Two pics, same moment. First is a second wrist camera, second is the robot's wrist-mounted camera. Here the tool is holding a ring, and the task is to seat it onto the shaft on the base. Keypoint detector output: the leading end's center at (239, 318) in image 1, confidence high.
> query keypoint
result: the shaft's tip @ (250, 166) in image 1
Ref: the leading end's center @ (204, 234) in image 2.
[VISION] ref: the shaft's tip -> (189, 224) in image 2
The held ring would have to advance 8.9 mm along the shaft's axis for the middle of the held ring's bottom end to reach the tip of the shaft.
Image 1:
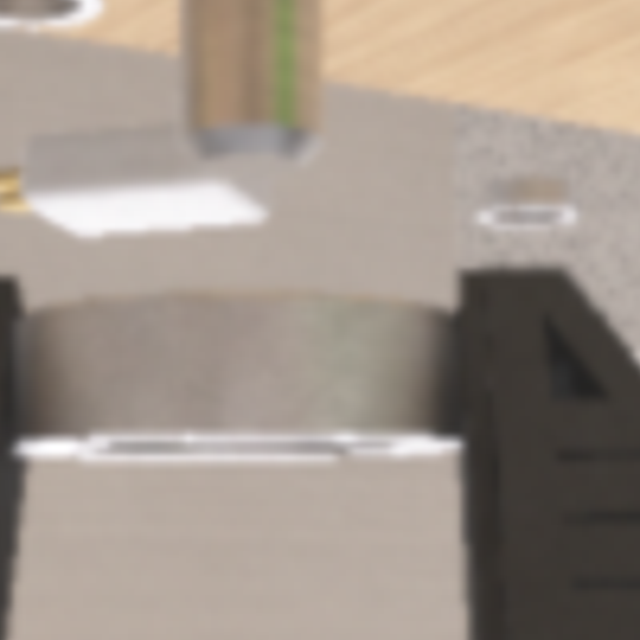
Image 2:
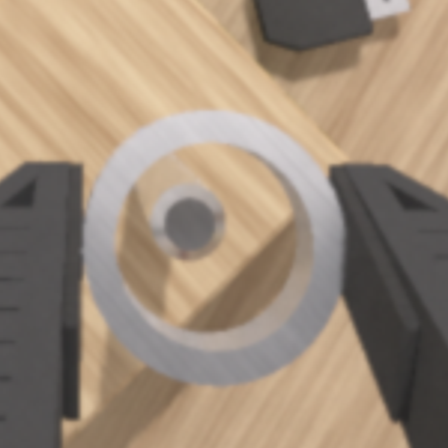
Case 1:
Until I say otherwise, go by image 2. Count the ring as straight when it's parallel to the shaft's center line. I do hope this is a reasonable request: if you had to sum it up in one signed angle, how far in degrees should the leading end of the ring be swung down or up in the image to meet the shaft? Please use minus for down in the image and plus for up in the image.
+3°
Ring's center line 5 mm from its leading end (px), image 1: (239, 406)
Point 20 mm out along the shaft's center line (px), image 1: (249, 515)
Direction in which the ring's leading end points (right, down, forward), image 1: [-0.01, -0.97, 0.24]
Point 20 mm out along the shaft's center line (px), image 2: (213, 261)
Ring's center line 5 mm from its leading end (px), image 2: (211, 241)
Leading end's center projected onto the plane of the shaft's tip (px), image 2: (195, 220)
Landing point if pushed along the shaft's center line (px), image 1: (240, 168)
